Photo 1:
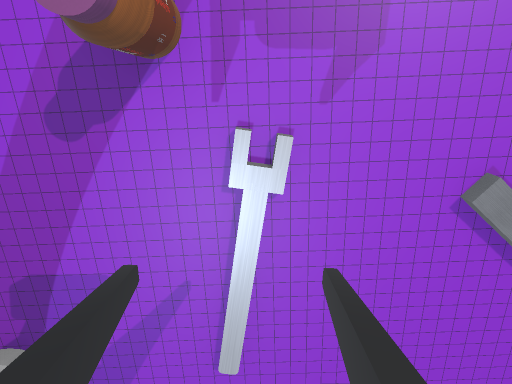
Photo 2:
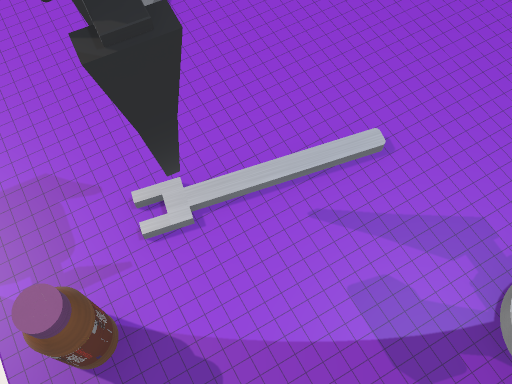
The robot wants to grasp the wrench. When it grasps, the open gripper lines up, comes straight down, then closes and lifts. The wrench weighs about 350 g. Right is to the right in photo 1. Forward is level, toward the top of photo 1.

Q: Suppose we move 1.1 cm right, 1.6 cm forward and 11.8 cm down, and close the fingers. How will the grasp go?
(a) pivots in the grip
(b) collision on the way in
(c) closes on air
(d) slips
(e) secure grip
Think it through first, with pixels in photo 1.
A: Open fingertips: (213, 154) and (304, 156)
Their height above the table: 0.7 cm
Way in: clear.
The fingers overlap it by 0.4 cm from their tips.
Width at the pads: 3.9 cm
Once gripped, the pads press on it about 5° from head-on.
Weight: about 350 g
Center of mass: (245, 256), 8.0 cm horizontally from the middle of where it's gripped
That's more twist than the pads can resist.
Answer: a

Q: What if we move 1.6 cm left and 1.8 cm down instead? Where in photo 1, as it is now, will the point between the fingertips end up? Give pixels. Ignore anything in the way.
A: (194, 247)

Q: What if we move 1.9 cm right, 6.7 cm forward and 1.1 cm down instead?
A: (289, 63)
